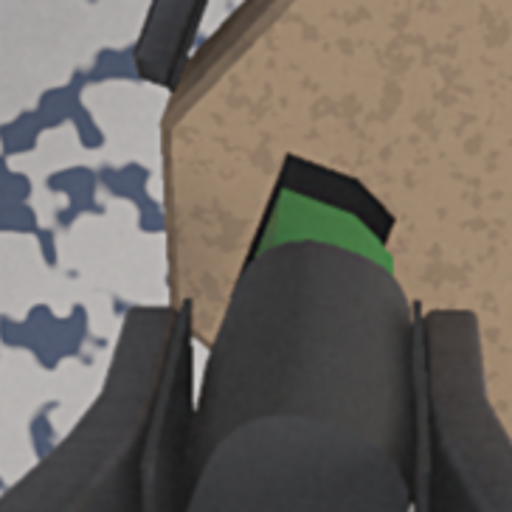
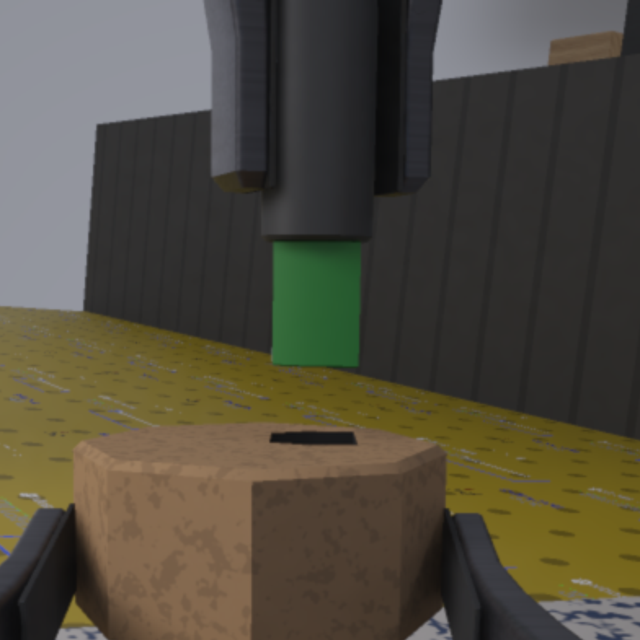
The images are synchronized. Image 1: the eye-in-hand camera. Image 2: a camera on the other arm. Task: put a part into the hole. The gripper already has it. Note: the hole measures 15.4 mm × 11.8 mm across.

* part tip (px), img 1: (312,284)
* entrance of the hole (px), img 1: (316,248)
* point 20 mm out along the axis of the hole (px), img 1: (309,324)
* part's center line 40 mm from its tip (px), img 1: (293,473)
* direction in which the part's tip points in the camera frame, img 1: [0.05, -0.34, 0.94]
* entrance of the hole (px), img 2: (312,437)
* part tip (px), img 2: (314,363)
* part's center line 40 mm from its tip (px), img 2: (319,61)
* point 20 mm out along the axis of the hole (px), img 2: (314,291)
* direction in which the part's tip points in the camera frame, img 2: [-0.01, 0.99, 0.14]
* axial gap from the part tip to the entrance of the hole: 10 mm
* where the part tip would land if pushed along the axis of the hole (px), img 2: (313,437)
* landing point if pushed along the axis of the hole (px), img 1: (315,247)
